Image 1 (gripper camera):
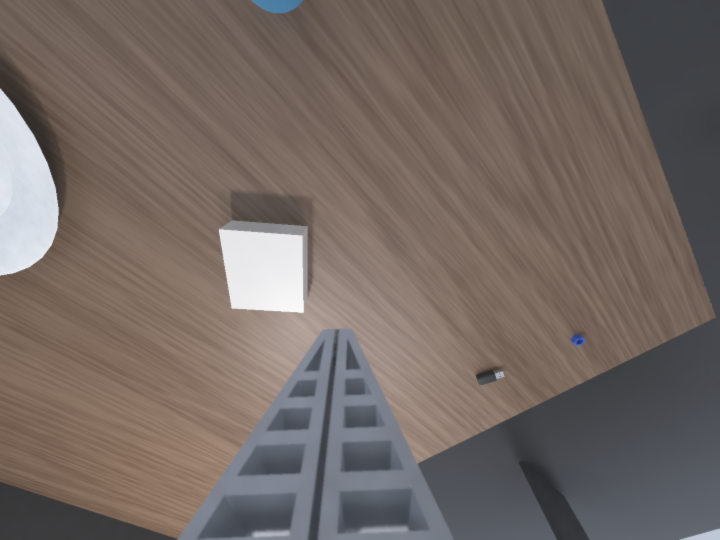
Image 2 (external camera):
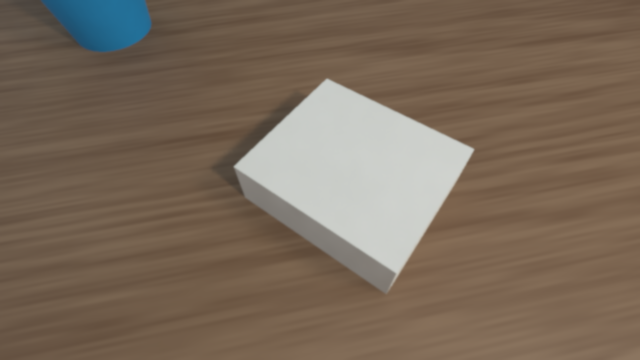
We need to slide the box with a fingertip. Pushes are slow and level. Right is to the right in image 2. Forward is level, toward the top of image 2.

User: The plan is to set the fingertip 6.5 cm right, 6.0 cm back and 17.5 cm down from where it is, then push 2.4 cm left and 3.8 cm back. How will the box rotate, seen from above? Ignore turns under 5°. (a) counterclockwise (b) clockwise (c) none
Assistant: b

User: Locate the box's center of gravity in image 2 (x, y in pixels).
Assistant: [353, 174]
